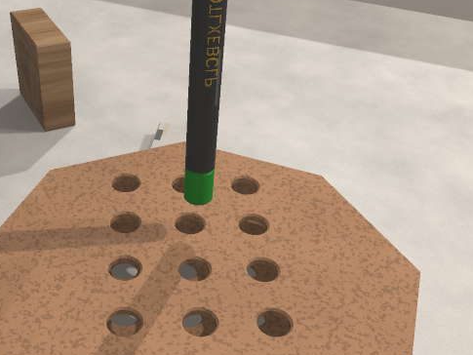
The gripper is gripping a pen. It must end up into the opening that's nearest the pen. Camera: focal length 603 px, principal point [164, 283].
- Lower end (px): [197, 199]
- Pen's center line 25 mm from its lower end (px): [201, 132]
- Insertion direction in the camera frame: [-0.05, 0.69, 0.72]
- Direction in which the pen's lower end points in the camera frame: [-0.02, 0.78, 0.63]
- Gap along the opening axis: 12.8 mm
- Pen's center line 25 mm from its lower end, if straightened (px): [205, 137]
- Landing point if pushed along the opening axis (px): [194, 227]
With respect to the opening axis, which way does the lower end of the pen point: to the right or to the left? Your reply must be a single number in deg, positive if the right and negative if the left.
+2.8
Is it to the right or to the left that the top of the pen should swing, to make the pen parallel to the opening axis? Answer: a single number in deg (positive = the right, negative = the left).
+2.8
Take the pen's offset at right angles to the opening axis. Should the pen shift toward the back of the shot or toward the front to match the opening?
Toward the back
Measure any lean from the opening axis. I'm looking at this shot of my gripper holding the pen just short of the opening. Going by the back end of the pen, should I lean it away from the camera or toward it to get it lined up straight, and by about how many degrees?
Toward the camera, 6.9°
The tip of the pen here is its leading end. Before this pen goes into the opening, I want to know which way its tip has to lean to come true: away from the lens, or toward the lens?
Away from the lens
